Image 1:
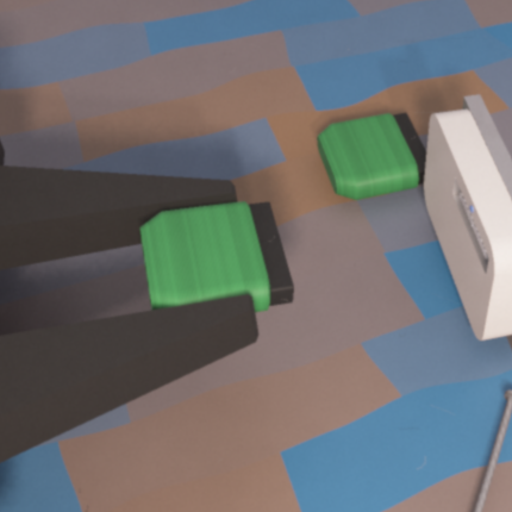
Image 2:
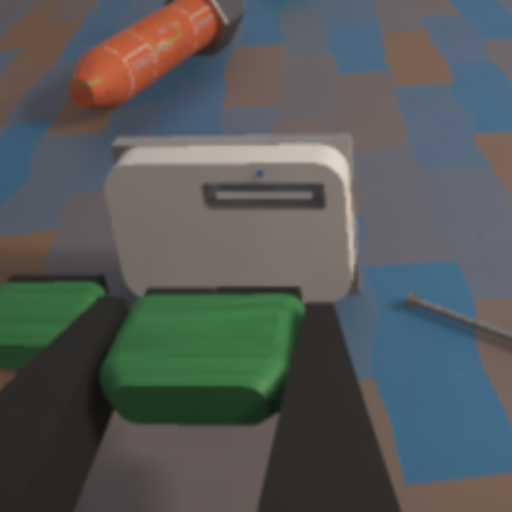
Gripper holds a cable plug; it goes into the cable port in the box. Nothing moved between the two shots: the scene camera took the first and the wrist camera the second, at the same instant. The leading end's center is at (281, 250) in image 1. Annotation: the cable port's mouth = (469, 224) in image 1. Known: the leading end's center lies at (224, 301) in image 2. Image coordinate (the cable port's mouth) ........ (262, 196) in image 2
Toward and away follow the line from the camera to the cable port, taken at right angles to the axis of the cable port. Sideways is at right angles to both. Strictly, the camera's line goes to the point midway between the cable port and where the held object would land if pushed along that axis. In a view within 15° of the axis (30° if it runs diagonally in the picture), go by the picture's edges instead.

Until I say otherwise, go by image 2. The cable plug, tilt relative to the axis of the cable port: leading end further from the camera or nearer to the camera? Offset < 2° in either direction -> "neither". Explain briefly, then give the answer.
If it were straight, the cable plug would be seen about 37° from end-on
It's seen about 32° from end-on
Its tail end leans 37 - 32 = 5° nearer to the camera, so its leading end points further from the camera
Answer: Further

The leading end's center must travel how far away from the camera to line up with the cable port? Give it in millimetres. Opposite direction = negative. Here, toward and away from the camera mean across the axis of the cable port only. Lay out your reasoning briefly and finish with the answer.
Image 2: leading end at (224, 301), cable port at (262, 196)
Image 1: leading end at (281, 250), cable port at (469, 224)
Let g be the gap along the axis, d the offset away from image 2's camera, and s the offset to the right in image 2
s ≈ 0.1 mm
In image 2 it looks 21.8 mm out along the axis: 0.5 g + 0.87 d = 21.8
In image 1 it looks 50.2 mm out along the axis: 0.96 g + 0.26 d - 0.07 s = 50.2
Solving: g = 53.9 mm, d = -5.9 mm
Answer: 5.9
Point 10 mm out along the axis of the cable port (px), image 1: (436, 230)
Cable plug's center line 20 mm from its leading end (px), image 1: (204, 261)
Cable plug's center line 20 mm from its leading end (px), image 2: (205, 357)
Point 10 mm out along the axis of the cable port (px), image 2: (255, 216)
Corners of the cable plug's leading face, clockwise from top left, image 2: (146, 286), (301, 285), (304, 315), (151, 316)
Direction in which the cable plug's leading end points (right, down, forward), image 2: [-0.06, -0.36, 0.93]
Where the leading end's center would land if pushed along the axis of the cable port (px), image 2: (270, 177)
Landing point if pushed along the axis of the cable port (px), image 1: (474, 218)
